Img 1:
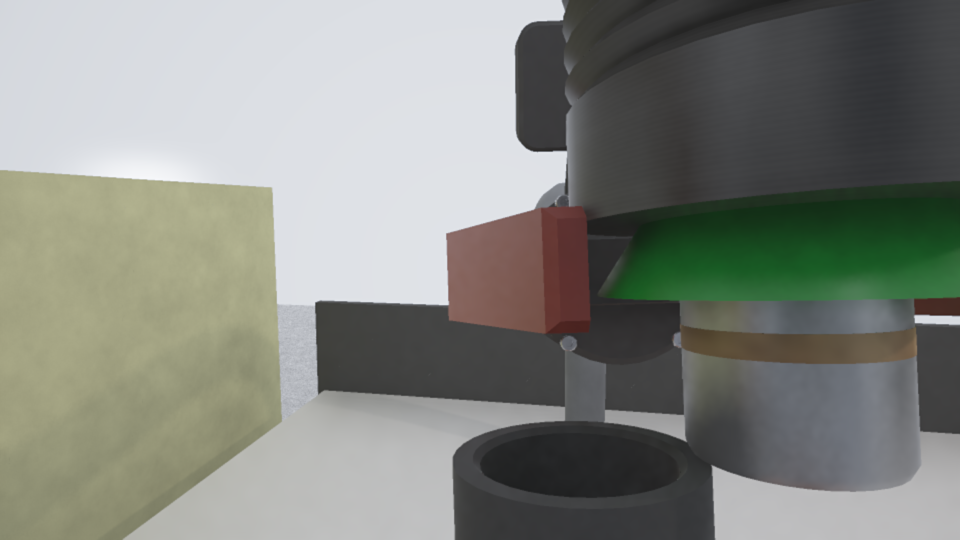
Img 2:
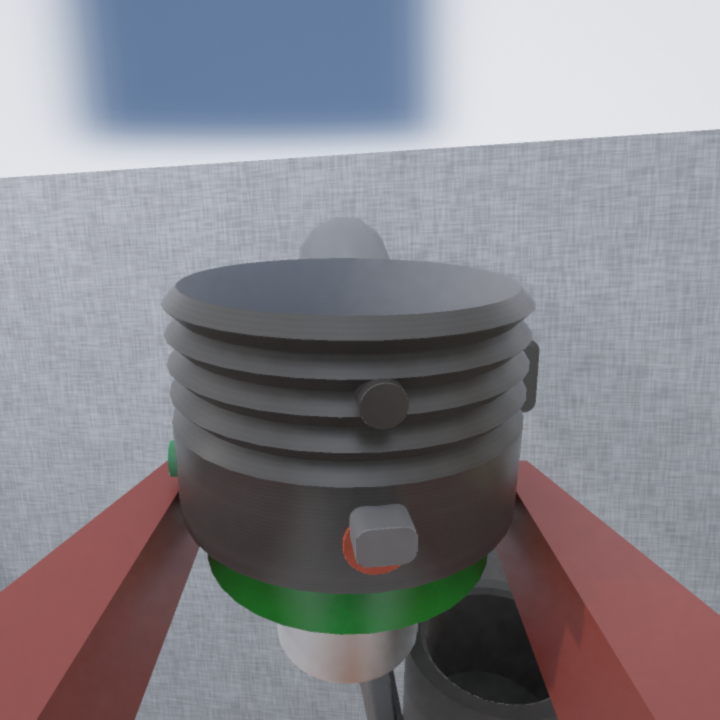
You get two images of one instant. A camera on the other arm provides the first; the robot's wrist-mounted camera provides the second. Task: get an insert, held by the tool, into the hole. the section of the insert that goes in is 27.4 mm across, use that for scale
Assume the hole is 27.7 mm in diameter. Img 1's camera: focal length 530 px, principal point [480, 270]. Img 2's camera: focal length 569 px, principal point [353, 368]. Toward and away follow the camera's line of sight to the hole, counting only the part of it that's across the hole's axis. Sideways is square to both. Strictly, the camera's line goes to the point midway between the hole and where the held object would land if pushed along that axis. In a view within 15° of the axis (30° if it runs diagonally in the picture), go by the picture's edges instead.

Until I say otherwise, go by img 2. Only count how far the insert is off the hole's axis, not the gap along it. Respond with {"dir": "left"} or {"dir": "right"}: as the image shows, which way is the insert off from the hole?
{"dir": "left"}
